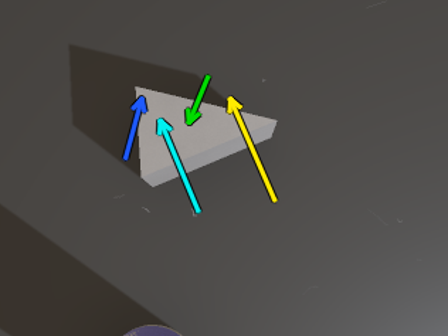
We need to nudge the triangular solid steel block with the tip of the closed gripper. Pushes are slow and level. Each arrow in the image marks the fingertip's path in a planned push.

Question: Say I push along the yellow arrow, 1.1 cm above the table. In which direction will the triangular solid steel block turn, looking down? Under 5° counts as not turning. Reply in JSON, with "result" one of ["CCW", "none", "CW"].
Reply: {"result": "CCW"}
